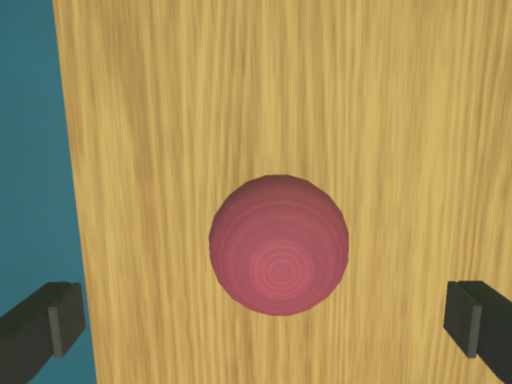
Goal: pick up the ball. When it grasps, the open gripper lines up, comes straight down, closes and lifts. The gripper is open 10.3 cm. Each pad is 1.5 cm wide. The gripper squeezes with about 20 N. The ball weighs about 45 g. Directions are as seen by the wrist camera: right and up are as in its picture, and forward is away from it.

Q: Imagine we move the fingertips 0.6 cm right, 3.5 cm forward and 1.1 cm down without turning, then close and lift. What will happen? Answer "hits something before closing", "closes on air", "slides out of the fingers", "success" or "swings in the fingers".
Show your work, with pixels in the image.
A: Open fingertips: (139, 306) and (415, 306)
Their height above the table: 3.4 cm
Way in: clear.
The fingers overlap it by 1.4 cm from their tips.
They meet a corner or a slope.
That's too steep for friction to hold.
Answer: slides out of the fingers

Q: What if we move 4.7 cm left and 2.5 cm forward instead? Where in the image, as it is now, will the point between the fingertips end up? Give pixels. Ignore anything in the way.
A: (126, 284)

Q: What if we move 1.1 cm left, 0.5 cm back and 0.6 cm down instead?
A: (222, 330)

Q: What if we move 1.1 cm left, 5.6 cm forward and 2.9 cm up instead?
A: (235, 198)

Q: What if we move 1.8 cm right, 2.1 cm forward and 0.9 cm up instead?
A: (315, 260)
